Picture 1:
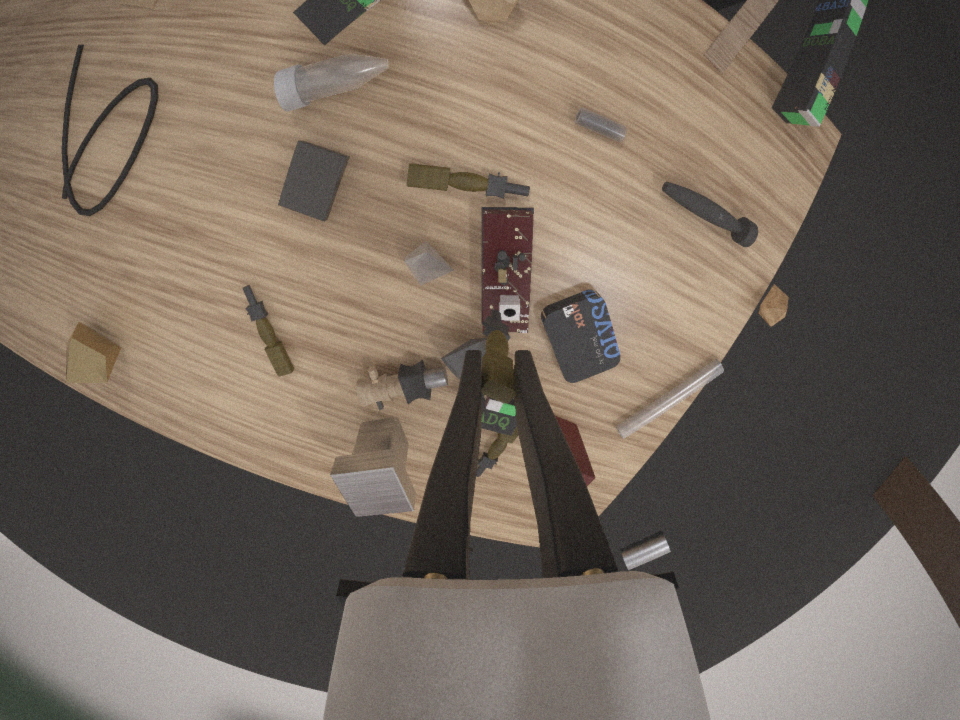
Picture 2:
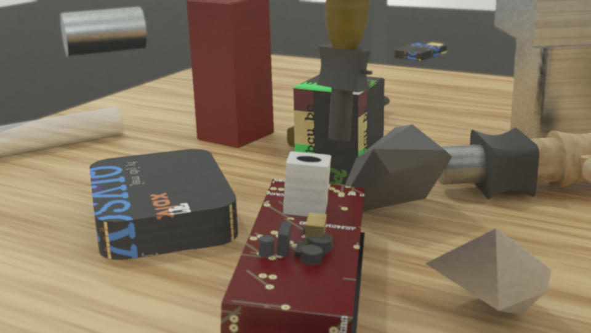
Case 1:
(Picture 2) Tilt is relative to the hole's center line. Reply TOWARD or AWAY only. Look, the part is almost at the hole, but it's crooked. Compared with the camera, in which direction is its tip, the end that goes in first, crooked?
TOWARD

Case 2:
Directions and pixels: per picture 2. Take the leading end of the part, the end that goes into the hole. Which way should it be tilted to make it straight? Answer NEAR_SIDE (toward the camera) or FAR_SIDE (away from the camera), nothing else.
FAR_SIDE

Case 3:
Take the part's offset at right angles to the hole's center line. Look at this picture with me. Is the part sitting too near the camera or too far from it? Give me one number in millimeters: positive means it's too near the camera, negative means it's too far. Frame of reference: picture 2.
+3.5 mm

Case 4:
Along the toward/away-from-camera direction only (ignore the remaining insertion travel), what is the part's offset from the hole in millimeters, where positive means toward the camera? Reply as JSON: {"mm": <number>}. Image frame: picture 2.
{"mm": 3.5}

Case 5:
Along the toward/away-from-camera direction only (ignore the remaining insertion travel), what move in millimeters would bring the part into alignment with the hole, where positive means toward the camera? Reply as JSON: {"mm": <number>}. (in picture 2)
{"mm": -3.5}

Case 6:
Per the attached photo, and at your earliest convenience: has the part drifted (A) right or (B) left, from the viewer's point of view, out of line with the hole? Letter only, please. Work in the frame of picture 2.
A
